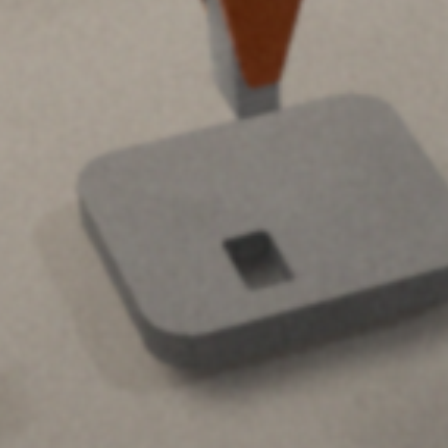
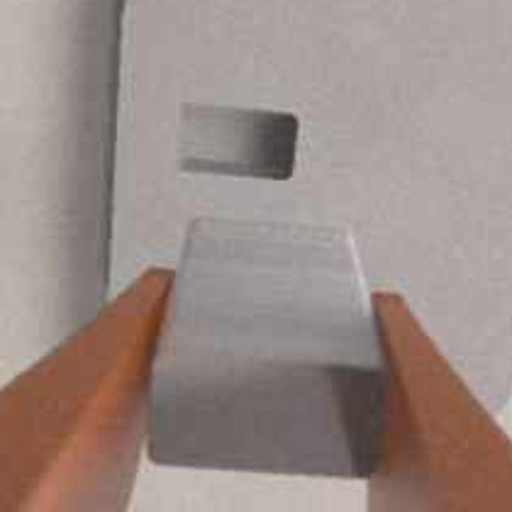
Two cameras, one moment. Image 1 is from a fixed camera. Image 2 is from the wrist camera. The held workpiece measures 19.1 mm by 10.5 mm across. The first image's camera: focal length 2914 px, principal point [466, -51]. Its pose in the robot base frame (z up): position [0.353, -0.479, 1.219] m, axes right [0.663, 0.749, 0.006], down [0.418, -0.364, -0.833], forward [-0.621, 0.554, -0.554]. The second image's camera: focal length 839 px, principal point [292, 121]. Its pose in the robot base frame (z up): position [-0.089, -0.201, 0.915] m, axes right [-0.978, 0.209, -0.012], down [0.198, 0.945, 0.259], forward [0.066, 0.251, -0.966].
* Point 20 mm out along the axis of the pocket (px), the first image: [254, 192]
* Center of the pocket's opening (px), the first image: [257, 260]
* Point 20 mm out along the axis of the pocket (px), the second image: [224, 182]
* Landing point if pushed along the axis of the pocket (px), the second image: [277, 154]
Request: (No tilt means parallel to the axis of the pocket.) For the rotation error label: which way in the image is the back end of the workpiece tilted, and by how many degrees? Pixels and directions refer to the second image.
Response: Right, 2°
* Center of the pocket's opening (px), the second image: [235, 142]
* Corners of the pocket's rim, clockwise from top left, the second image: [176, 101], [299, 114], [292, 181], [171, 169]
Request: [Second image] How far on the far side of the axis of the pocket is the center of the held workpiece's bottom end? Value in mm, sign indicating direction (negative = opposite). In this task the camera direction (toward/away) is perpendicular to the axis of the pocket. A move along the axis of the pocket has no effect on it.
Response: 0.8
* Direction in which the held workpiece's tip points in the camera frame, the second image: [-0.03, -0.25, 0.97]
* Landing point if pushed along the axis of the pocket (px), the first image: [253, 240]
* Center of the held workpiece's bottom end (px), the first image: [246, 93]
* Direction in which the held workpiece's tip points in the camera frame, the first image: [0.02, 0.85, 0.53]
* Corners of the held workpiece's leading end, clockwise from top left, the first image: [210, 77], [253, 66], [282, 109], [238, 121]
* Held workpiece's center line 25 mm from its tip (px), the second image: [266, 383]
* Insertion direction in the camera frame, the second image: [0.01, -0.26, 0.97]
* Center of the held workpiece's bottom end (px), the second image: [267, 264]
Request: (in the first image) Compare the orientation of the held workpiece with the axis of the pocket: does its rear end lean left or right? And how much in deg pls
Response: Left, 1°
